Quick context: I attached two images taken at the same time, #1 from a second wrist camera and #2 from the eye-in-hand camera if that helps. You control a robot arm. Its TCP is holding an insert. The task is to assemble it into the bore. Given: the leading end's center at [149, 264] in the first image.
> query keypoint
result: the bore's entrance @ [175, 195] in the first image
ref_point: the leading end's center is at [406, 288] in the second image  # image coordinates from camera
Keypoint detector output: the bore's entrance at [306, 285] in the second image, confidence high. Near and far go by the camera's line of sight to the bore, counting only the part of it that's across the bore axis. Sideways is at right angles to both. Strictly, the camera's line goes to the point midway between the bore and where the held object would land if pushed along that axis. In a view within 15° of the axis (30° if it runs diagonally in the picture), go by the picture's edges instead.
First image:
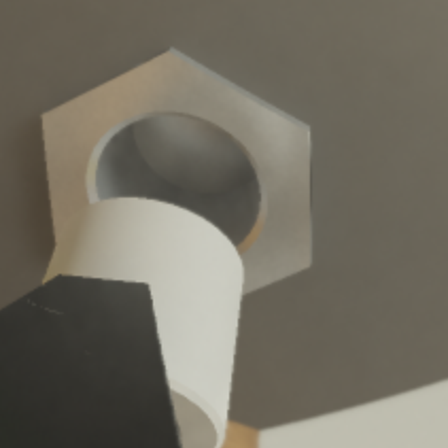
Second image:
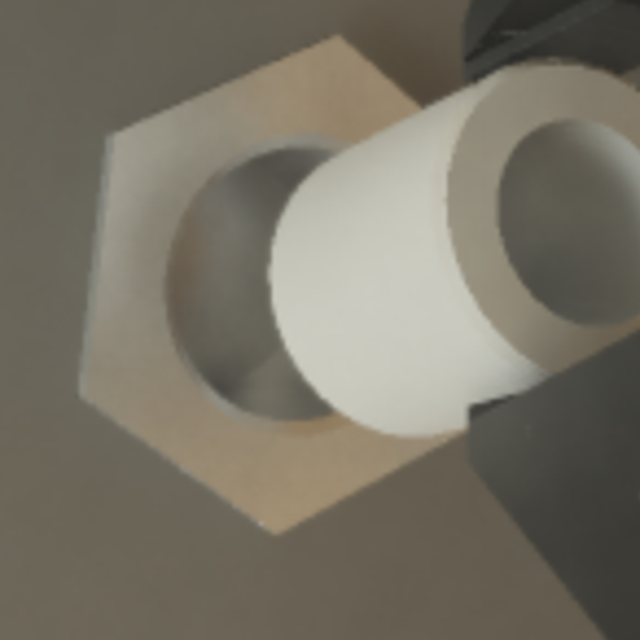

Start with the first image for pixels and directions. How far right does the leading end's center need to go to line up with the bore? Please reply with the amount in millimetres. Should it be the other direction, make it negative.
-0.4
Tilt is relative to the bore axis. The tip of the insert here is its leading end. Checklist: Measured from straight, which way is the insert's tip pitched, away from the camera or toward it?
The tip is pitched 14° toward the camera.
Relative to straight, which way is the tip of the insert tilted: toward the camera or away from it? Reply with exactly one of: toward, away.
toward
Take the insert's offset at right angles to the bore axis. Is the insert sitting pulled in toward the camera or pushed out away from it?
Pushed out away from the camera, 1.0 mm.
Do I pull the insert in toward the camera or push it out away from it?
Pull it in toward the camera, 1.0 mm.
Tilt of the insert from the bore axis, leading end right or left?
Left
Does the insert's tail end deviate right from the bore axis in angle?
Yes
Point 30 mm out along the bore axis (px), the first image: [120, 327]
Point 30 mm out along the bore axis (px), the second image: [511, 322]
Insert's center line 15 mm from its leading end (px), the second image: [520, 246]
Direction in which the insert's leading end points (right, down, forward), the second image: [-0.48, -0.01, 0.88]
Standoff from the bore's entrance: 15.7 mm
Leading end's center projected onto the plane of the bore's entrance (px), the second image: [309, 272]
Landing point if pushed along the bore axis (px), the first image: [175, 202]
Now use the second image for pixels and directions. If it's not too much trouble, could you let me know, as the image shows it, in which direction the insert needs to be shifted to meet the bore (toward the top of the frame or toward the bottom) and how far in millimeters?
Toward the bottom of the frame, 1.1 mm
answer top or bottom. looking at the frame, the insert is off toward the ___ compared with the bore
top
